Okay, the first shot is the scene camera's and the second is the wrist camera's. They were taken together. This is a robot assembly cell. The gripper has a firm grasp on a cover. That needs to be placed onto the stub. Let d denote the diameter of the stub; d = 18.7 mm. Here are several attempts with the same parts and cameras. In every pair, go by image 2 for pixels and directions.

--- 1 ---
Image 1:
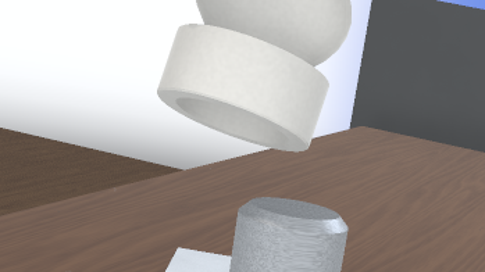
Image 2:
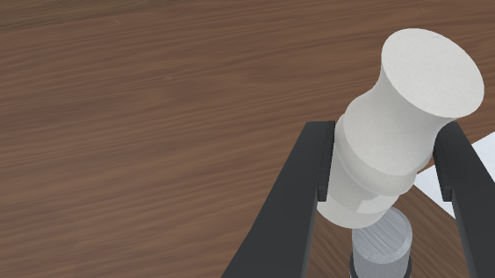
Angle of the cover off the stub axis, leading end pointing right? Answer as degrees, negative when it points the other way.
-21
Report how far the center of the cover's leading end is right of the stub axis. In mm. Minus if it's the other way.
-9.8
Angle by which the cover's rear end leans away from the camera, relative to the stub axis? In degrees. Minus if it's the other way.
+1
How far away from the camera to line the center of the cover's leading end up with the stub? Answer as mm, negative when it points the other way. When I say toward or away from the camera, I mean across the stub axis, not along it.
-8.3

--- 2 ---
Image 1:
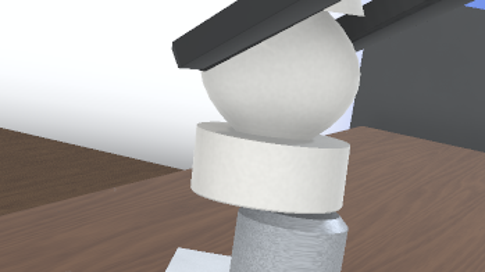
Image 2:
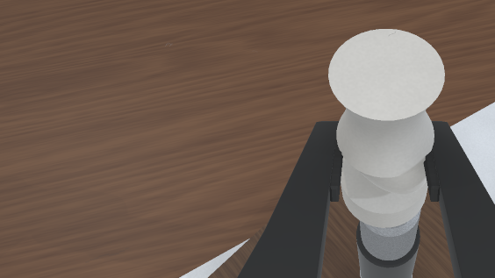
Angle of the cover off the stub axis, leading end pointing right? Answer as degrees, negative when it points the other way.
0
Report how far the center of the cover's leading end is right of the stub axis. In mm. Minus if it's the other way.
-1.8
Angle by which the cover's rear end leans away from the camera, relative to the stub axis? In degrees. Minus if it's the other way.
+3
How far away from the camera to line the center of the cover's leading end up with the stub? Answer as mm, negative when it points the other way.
-4.8

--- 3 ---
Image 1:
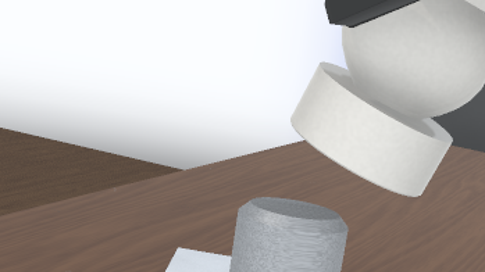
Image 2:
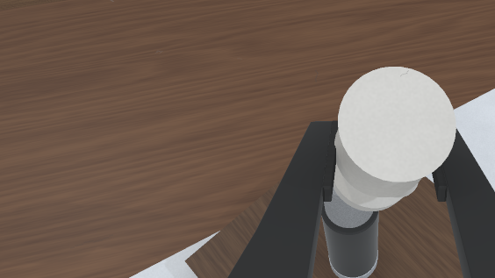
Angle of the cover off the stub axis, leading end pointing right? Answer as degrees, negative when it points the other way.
-5
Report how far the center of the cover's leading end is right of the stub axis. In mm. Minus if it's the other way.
+7.5
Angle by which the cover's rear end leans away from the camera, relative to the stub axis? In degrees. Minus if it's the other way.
-19
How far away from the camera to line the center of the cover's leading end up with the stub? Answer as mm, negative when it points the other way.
+5.9

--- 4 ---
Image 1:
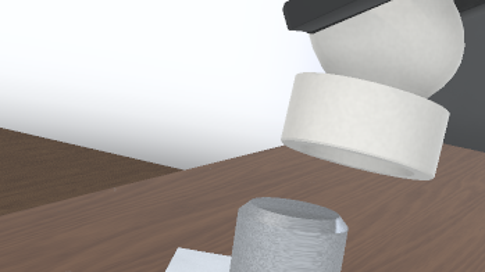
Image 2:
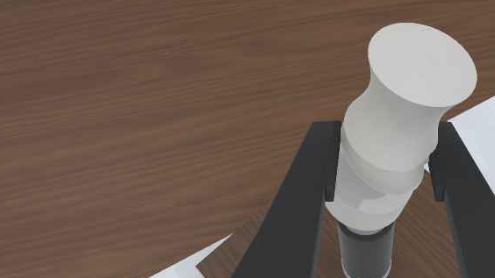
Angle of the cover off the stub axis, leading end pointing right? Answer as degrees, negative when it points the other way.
-14
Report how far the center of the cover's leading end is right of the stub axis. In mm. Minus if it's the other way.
-0.7
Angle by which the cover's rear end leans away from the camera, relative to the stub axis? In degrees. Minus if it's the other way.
+3
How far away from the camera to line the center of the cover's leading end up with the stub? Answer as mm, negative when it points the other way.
+10.2
